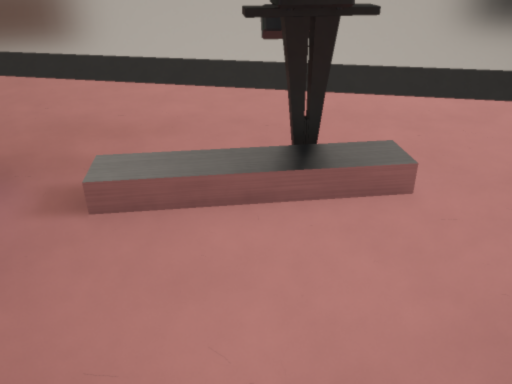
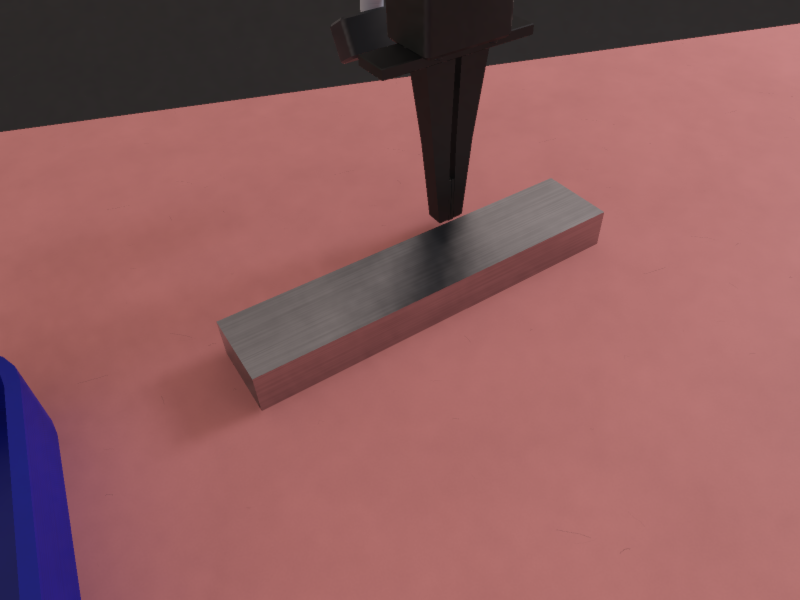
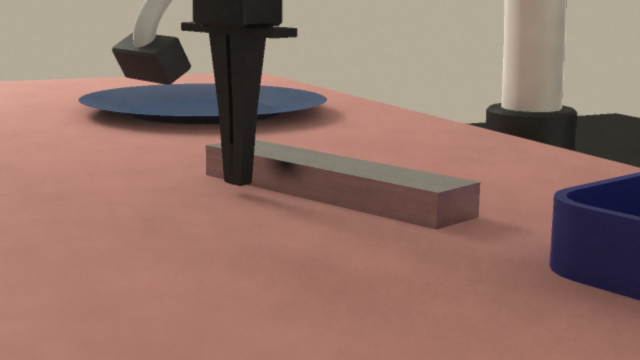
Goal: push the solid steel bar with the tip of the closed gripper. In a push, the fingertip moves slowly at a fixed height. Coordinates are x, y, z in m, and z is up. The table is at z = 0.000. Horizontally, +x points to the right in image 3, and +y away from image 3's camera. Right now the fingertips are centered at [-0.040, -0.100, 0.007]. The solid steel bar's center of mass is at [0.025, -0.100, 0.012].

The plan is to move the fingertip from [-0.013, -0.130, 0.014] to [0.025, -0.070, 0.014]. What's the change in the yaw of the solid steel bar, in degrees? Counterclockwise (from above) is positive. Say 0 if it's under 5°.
-21
